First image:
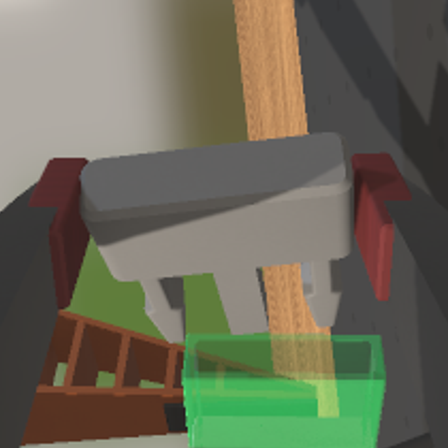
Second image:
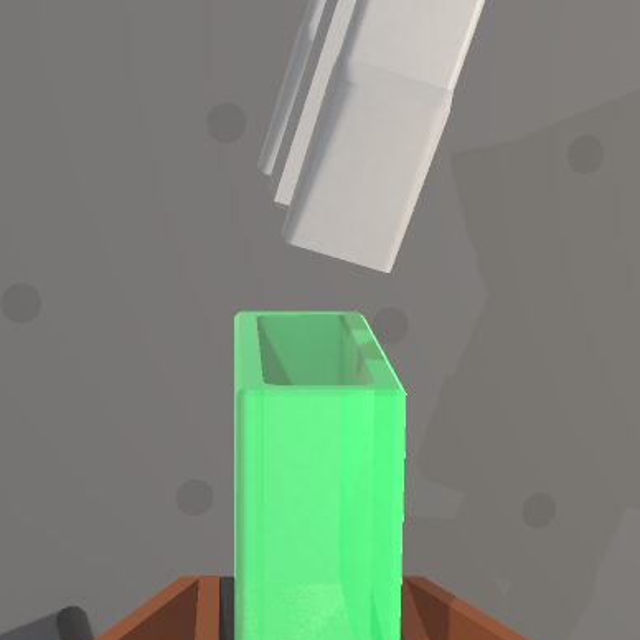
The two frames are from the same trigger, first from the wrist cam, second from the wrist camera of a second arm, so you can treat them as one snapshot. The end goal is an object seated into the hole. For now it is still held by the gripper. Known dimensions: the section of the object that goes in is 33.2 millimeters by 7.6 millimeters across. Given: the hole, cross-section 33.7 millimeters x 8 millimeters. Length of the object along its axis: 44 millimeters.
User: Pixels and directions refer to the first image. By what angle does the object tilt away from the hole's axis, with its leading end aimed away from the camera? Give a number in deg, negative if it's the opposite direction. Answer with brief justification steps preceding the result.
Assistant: Leading end at (249, 315)
30 mm back along its center line: (226, 226)
If it were straight, that would be at (247, 181)
The difference has a component of 36.8 px nearer to the camera
At about 4.14 px/mm, that's 36.8 / 4.14 = 8.9 mm
Its rear end leans asin(8.9 / 30) = 17° that way, so its leading end points further from the camera
Answer: +17
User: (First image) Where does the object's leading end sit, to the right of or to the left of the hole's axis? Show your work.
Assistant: Leading end at (249, 315), hole at (284, 356)
Gap along the axis ≈ 11.1 mm
Pushed straight in, it lands at (250, 356)
Its miss has a component of 33.5 px to the left
Scale that way ≈ 5.32 px/mm
Offset = 33.5 / 5.32 = 6.3 mm
Answer: left
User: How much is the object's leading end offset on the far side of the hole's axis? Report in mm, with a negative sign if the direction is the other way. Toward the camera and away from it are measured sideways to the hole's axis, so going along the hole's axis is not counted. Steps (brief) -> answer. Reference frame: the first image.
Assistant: The first image: leading end at (249, 315), hole at (284, 356)
The second image: leading end at (316, 213), hole at (308, 345)
Let g be the gap along the axis, d the offset away from the first image's camera, and s the offset to the right in the first image
s ≈ -6.3 mm
In the first image it looks 7.0 mm out along the axis: 0.66 g + 0.75 d + 0.02 s = 7.0
In the second image it looks 9.9 mm out along the axis: 0.99 g - 0.01 d + 0.17 s = 9.9
Solving: g = 11.1 mm, d = -0.2 mm
Answer: -0.2
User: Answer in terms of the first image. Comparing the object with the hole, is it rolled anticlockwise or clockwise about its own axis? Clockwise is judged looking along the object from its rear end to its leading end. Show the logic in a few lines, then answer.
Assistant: Across its leading end, its midline runs from (167, 324) to (333, 306)
Matched to the hole, that would run from (167, 319) to (333, 311)
So it's rolled about 4° anticlockwise
Answer: anticlockwise
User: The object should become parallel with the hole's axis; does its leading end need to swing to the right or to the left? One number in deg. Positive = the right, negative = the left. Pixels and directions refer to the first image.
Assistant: -6
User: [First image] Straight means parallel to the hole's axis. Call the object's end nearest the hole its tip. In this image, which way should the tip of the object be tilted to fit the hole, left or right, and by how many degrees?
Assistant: Left, 6 degrees
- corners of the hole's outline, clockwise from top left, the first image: (196, 339), (371, 340), (375, 373), (193, 371)
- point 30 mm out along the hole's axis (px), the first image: (286, 235)
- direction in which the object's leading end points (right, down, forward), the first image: [0.10, 0.50, 0.86]
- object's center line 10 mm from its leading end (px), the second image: (359, 83)
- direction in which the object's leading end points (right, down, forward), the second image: [-0.30, 0.90, 0.31]
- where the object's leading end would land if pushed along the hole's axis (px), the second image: (314, 358)
